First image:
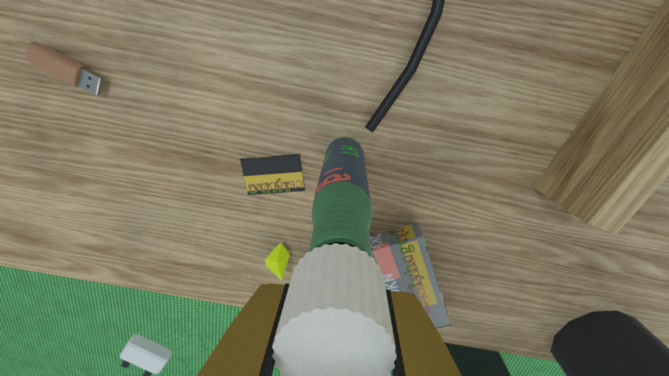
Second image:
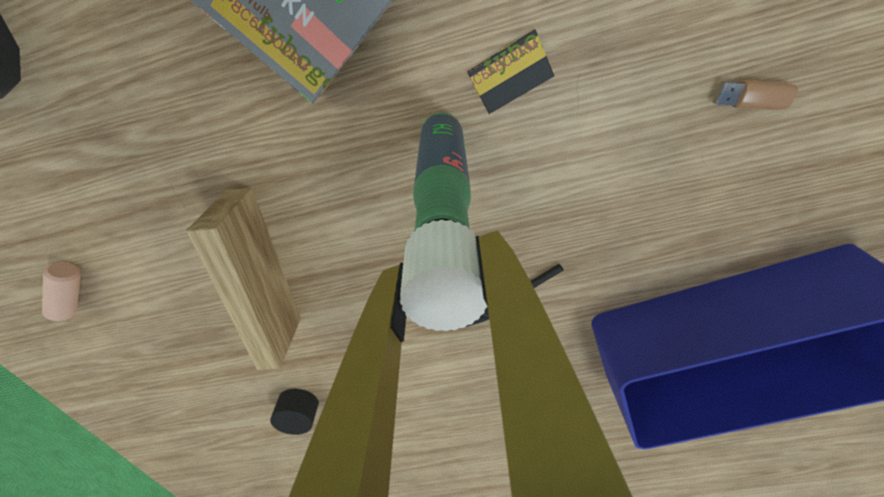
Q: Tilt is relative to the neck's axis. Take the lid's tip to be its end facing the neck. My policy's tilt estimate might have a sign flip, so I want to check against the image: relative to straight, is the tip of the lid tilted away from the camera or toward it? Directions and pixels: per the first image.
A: The tip is tilted away from the camera.
